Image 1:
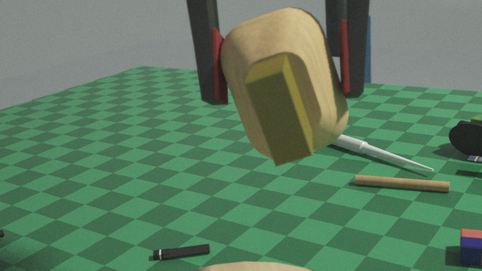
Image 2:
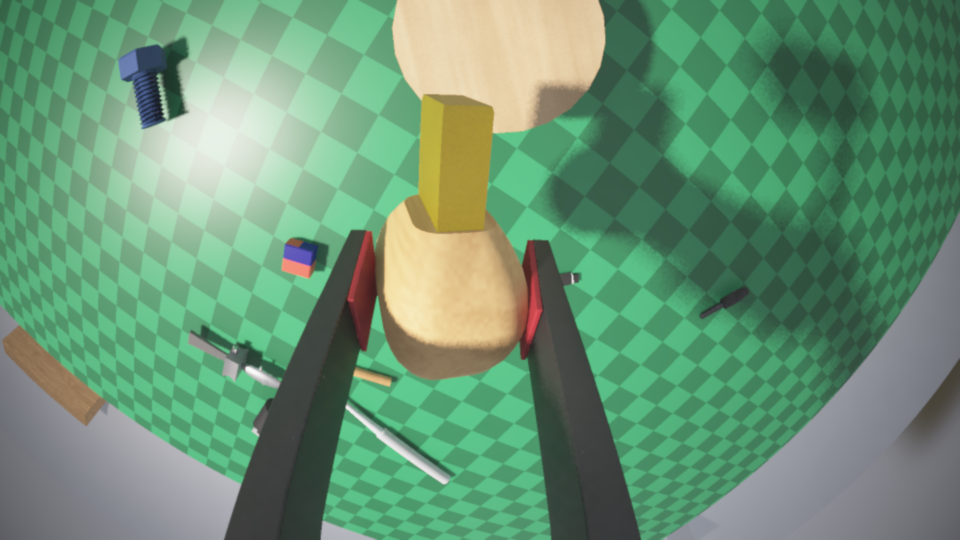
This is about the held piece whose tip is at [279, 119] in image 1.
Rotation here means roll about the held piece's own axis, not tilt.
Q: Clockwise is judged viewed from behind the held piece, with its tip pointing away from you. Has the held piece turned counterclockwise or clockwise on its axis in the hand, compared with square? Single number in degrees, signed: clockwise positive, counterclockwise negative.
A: +16
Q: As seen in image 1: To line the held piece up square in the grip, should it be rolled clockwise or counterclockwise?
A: Clockwise
